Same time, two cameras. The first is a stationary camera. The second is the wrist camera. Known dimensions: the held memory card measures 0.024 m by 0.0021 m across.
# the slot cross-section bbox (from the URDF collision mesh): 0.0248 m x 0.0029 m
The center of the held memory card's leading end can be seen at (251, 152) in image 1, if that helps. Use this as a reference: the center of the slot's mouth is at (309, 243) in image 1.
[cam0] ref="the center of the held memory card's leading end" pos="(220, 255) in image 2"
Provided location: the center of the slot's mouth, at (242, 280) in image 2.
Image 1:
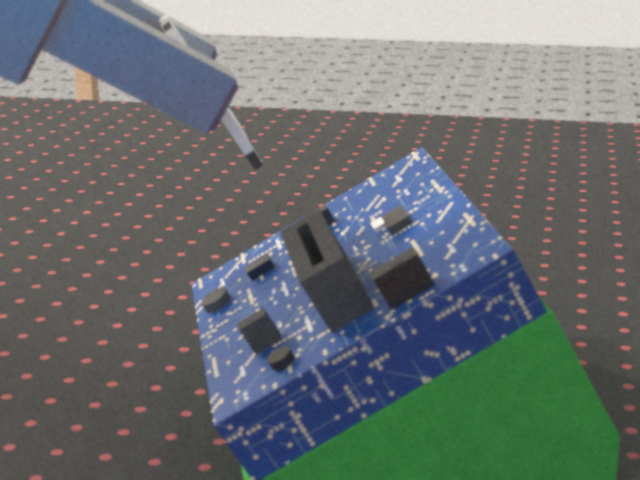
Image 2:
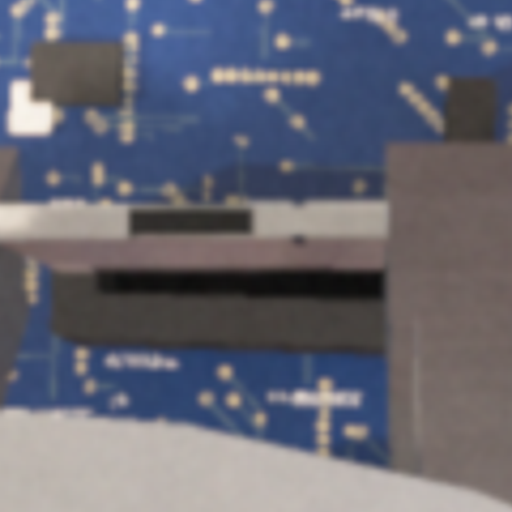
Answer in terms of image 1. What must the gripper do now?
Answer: Twist the held memory card 2 degrees clockwise, as seen from its back end. Then guide it straight in.
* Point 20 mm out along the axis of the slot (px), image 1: (264, 169)
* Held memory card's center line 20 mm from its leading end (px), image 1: (199, 75)
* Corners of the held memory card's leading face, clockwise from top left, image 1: (239, 140), (247, 135), (264, 165), (255, 170)
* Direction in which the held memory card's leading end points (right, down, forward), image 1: [0.51, 0.77, 0.38]
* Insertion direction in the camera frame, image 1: [0.49, 0.79, 0.37]
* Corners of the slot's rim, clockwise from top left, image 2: (97, 258), (389, 267), (388, 301), (95, 293)
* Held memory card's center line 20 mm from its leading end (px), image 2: (201, 236)
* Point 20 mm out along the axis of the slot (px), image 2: (224, 257)
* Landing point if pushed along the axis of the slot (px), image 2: (243, 284)
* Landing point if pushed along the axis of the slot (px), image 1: (308, 244)
